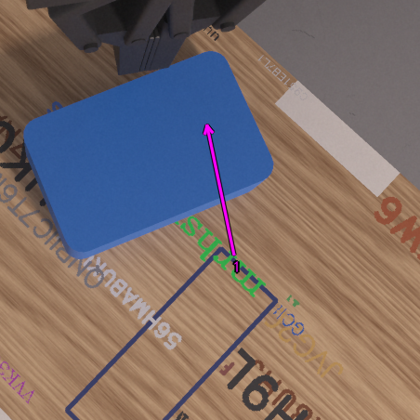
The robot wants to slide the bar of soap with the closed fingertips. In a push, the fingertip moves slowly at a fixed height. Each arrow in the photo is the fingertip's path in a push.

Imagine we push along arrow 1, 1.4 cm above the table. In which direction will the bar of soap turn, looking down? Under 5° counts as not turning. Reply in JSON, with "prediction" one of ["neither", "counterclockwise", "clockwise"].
{"prediction": "counterclockwise"}
